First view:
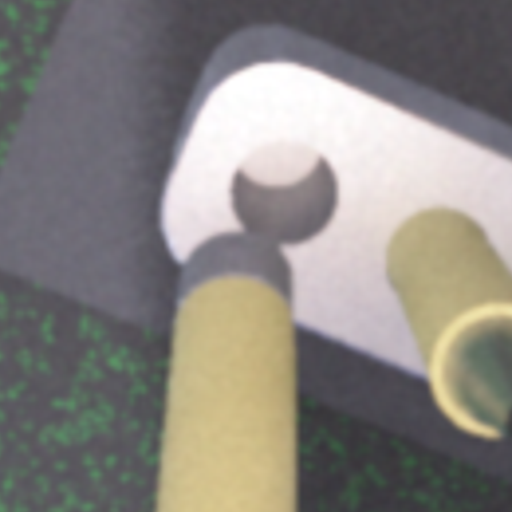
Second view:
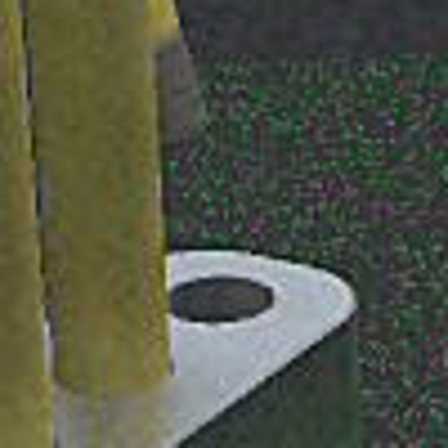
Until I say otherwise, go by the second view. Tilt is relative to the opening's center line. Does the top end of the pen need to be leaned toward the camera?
Yes

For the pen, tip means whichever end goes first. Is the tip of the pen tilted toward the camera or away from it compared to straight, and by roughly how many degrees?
Toward the camera, 4°

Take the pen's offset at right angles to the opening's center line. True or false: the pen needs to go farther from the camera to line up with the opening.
False

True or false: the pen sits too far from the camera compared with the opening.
True

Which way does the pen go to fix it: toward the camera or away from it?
Toward the camera, 5.4 mm.

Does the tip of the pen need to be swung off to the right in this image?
No.

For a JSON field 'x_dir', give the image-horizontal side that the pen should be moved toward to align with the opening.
right

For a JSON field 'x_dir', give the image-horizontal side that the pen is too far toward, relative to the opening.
left
